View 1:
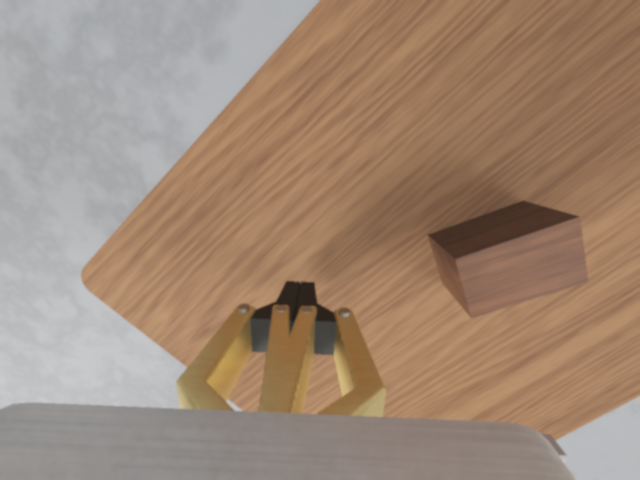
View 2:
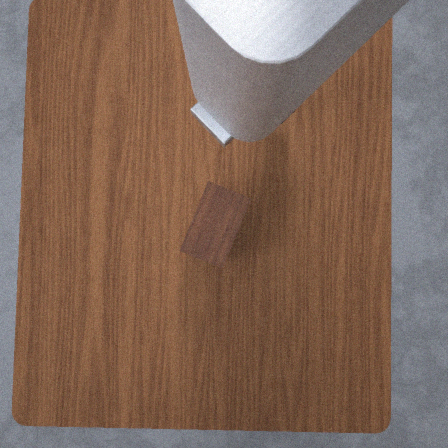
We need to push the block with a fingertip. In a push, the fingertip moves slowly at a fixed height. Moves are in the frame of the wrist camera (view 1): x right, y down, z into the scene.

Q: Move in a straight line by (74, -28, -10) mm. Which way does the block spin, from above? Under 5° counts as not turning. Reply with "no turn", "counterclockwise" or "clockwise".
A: clockwise

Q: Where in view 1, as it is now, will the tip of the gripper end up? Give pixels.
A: (453, 241)

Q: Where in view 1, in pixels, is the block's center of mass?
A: (499, 255)

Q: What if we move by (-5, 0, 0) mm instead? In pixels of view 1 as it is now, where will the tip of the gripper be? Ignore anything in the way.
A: (290, 295)

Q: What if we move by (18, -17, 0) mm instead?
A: (335, 262)
